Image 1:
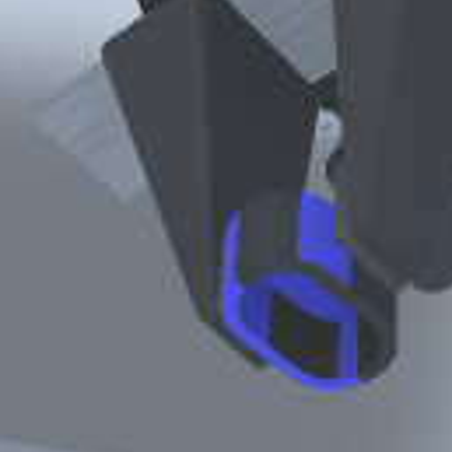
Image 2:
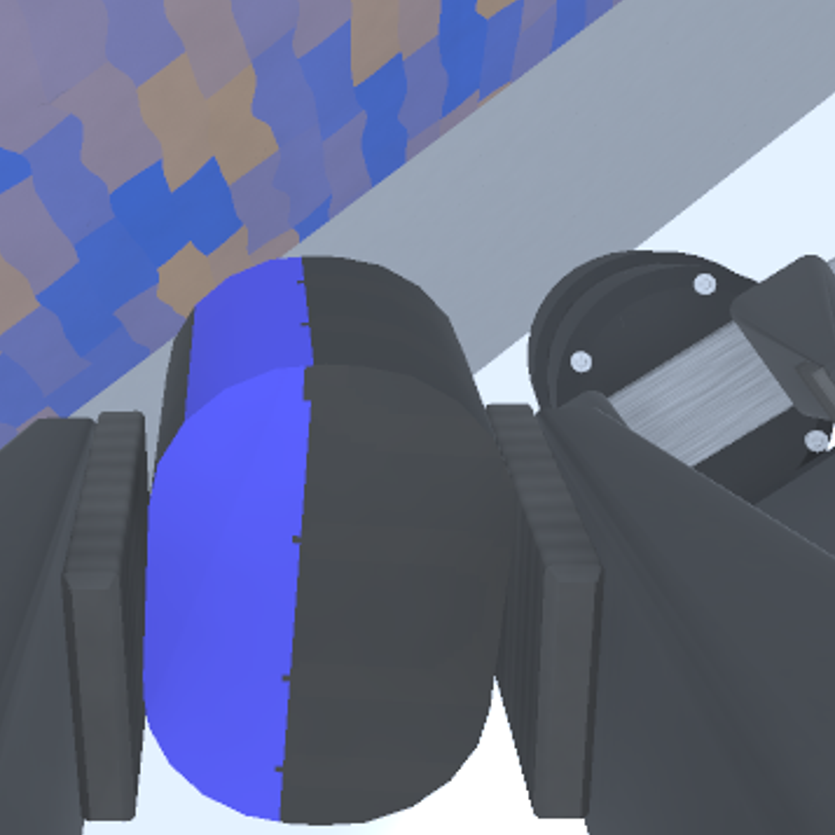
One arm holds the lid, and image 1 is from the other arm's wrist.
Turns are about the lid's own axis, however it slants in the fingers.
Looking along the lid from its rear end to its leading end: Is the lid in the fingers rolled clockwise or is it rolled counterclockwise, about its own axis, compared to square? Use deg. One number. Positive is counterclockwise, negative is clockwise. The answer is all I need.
-5

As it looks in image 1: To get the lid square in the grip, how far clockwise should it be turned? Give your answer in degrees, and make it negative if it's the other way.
+5

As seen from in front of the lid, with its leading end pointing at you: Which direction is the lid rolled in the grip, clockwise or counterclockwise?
Counterclockwise
